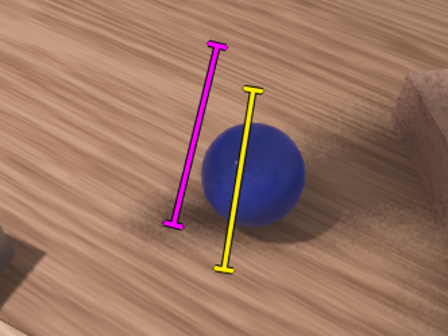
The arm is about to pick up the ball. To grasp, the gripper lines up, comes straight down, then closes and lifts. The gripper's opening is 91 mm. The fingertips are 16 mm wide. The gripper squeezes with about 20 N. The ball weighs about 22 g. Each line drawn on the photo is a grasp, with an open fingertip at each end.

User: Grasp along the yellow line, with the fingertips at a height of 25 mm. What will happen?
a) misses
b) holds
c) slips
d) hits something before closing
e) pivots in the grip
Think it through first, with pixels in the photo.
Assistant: Open fingertips: (223, 269) and (253, 89)
Way in: clear.
The fingers overlap it by 17 mm from their tips.
Width at the pads: 39 mm
Once gripped, the pads press on it about 10° from head-on.
Weight: about 22 g
Center of mass: (252, 174), 5 mm horizontally from the middle of where it's gripped
The pads can hold that.
Answer: b
